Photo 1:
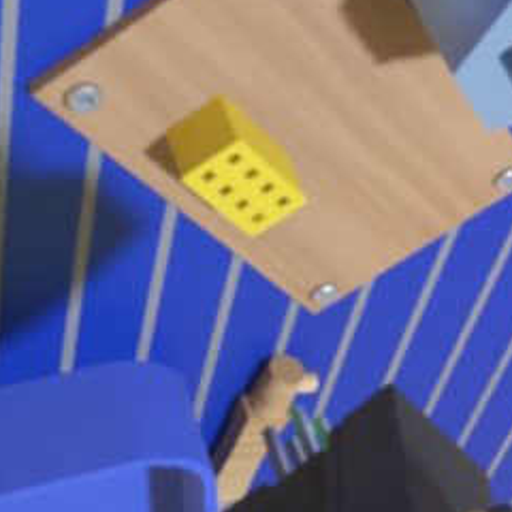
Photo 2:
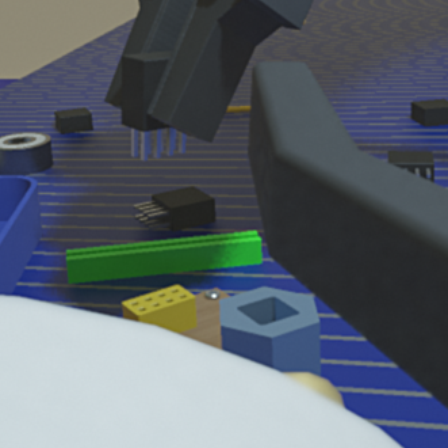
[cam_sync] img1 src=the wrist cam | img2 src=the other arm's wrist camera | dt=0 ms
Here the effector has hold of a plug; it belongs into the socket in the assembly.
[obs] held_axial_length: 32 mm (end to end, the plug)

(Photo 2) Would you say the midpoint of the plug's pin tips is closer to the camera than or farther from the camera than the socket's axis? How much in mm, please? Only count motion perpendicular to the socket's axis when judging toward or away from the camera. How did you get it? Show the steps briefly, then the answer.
Photo 2: tip at (158,154), socket at (158,299)
Photo 1: tip at (316,435), socket at (246,190)
Let g be the gap along the axis, d the offset away from photo 2's camera, and s the offset to the right in photo 2
s ≈ 3.2 mm
In photo 2 it looks 45.1 mm out along the axis: 0.9 g + 0.43 d = 45.1
In photo 1 it looks -3.1 mm across the axis (right is positive): -0.99 d + 0.17 s = -3.1
Solving: g = 48.4 mm, d = 3.7 mm
=> farther, 3.7 mm

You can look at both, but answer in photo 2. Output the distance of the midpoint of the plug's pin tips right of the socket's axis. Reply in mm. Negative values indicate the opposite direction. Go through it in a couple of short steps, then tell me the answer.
Tip at (158,154), socket at (158,299)
Gap along the axis ≈ 48.2 mm
Pushed straight in, it lands at (168,294)
Its miss has a component of 9.7 px right
Scale that way ≈ 3.04 px/mm
Offset = 9.7 / 3.04 = 3.2 mm
=> 3.2

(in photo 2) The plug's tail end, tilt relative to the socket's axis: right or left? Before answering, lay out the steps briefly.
Tip at (158,154)
30 mm back along its center line: (160,60)
If it were straight, that would be at (151,60)
The difference has a component of 8.8 px right
At about 3.25 px/mm, that's 8.8 / 3.25 = 2.7 mm
Its tail end leans asin(2.7 / 30) = 5° that way, so its tip points left
=> right

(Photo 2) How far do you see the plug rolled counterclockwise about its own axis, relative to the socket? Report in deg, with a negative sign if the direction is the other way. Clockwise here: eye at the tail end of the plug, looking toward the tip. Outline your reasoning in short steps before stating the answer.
Across its tip, its midline runs from (137,158) to (178,150)
Matched to the socket, that would run from (135,157) to (181,151)
So it's rolled about 8° counterclockwise
=> 8

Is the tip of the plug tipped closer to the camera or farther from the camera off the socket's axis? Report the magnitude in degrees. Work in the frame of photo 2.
0 degrees

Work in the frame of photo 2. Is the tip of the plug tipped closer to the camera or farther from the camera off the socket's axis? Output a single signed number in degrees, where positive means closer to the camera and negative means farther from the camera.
0

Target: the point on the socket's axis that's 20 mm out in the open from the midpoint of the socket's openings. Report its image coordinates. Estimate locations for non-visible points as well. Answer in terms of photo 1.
(283,285)

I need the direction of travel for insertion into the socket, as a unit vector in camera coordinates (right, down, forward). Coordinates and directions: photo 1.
[-0.32, -0.74, 0.59]

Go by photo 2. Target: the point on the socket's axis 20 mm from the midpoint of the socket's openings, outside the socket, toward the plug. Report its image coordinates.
(154,242)

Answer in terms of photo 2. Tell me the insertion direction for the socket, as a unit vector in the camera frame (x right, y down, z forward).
[0.07, 0.96, 0.26]

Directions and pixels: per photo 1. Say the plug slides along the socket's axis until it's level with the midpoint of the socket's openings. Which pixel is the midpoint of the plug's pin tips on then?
(223,183)
